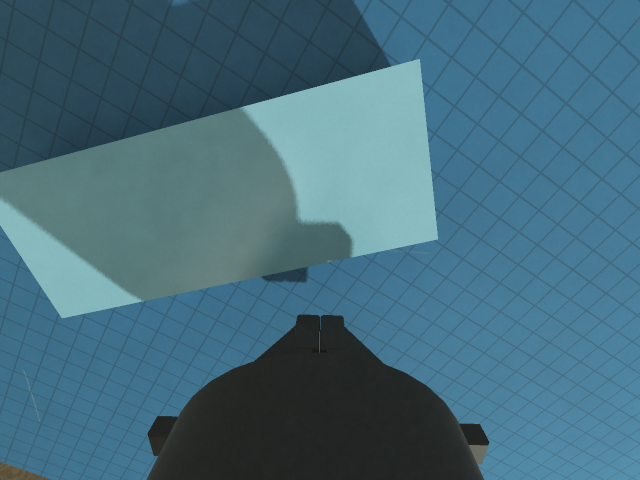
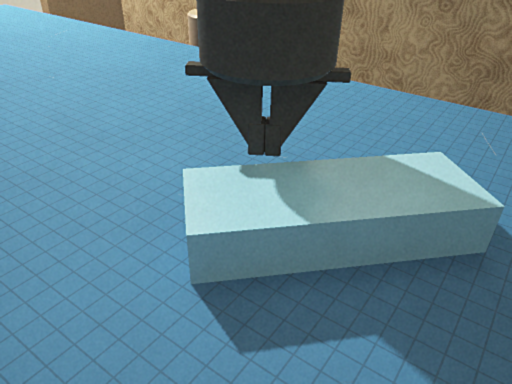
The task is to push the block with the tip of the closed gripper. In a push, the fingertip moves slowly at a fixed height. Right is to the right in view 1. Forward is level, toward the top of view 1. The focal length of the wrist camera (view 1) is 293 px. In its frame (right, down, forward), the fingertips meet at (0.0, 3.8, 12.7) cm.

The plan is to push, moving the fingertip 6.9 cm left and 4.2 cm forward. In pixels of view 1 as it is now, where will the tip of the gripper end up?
(140, 235)

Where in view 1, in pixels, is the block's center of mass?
(223, 200)

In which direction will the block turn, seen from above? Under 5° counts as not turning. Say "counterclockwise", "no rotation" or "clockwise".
clockwise

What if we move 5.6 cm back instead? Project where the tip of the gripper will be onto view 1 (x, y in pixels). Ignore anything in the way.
(320, 417)
